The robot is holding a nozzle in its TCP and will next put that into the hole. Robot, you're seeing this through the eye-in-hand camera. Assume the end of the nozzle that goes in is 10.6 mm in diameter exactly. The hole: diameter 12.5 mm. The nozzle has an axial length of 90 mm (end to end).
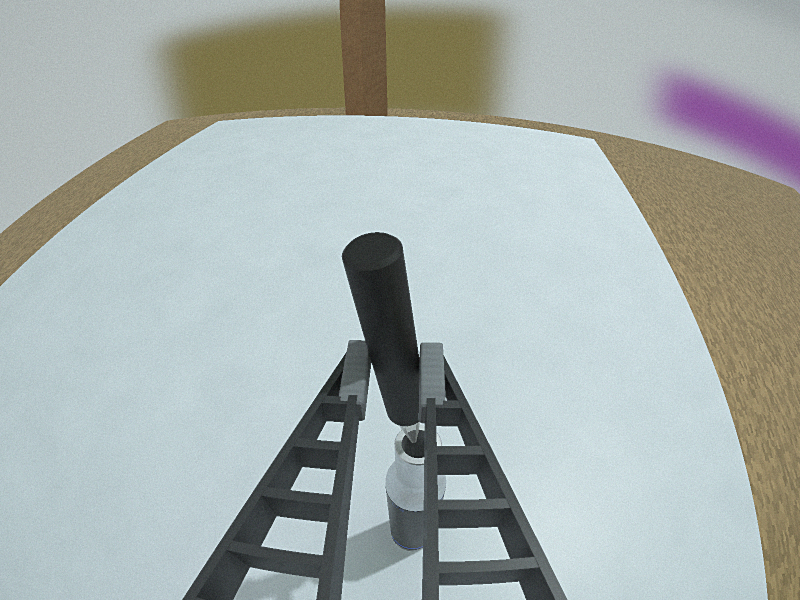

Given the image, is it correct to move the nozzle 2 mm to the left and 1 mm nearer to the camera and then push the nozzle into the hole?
No. That move goes the wrong way. Swing the nozzle's upper end 6° to the right and 3° further from the camera, pivoting on its bottom. Shift the nozzle 2 mm to the right and 1 mm nearer to the camera. Then guide it straight in.
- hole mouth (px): [418, 443]
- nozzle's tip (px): [413, 440]
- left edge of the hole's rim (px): [401, 442]
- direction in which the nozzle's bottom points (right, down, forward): [0.13, 0.72, 0.68]
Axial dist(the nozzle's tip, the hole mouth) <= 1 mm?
yes
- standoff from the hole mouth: 0 mm
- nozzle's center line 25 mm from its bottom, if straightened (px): [414, 404]
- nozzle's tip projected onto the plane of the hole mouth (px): [413, 440]
